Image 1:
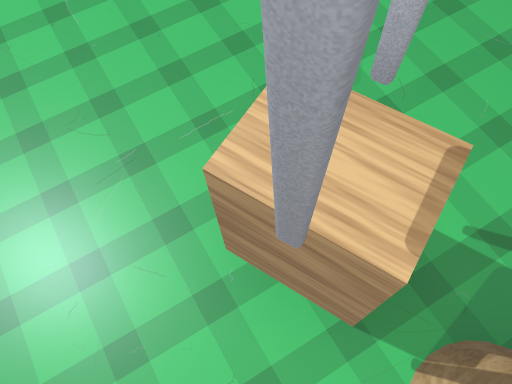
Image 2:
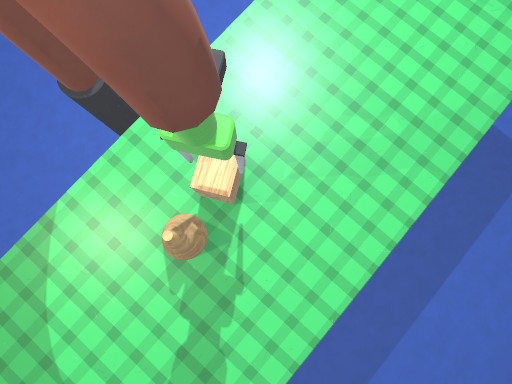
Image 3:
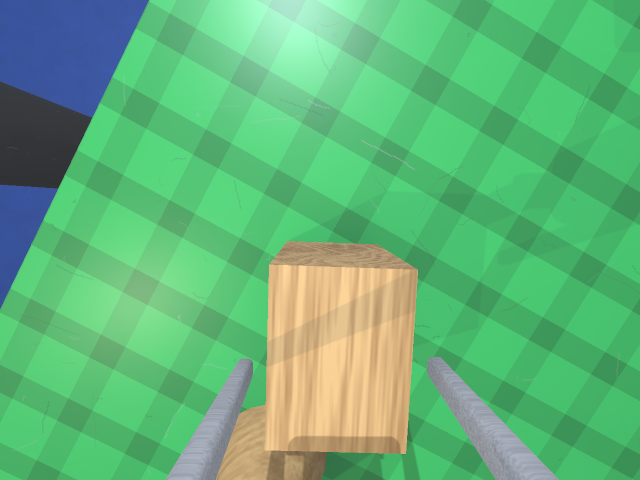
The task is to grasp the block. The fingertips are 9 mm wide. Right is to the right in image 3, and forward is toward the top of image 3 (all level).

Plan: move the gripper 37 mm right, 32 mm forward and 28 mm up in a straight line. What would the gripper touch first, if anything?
Nothing
